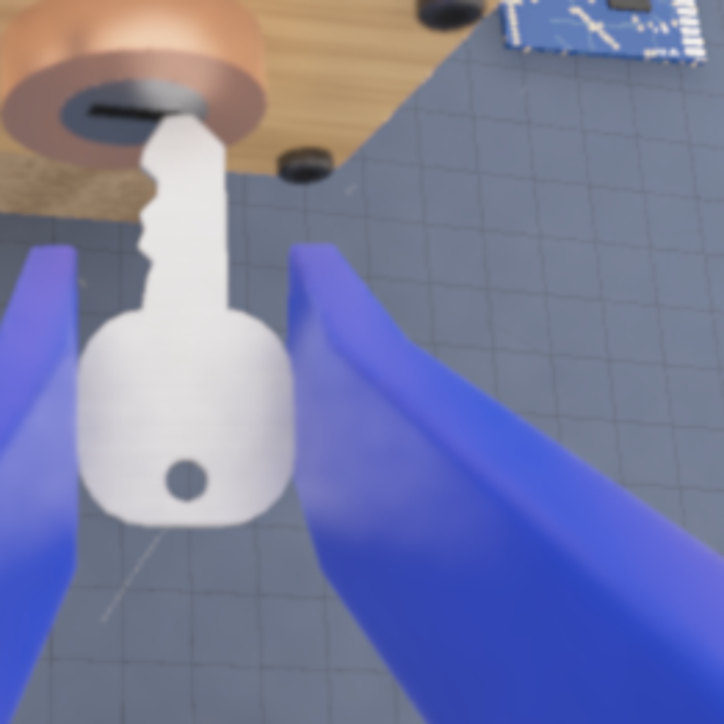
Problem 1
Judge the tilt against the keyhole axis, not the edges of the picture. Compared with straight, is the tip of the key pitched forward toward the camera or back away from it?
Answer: The tip is pitched forward toward the camera.

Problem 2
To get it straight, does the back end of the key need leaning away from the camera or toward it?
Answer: Toward the camera

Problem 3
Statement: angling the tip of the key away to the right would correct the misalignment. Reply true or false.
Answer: false

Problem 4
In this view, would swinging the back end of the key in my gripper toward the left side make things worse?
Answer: Yes

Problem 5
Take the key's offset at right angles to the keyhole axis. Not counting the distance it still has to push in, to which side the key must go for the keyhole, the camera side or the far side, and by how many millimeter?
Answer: To the camera side, 1.3 mm.

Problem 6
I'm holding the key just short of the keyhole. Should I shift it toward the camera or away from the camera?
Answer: I should shift it toward the camera.

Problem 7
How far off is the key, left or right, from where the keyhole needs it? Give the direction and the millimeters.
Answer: 4.3 mm right

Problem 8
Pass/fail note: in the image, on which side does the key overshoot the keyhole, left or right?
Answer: Right

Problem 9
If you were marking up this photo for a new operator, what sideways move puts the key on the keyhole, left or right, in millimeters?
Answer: Left, 4.3 mm

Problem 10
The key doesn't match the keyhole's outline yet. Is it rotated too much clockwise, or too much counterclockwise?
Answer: It's rotated too much counterclockwise.

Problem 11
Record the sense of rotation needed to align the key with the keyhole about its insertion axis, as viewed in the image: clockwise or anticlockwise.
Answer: clockwise

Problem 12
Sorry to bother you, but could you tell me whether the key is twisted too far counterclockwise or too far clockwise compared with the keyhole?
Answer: Counterclockwise
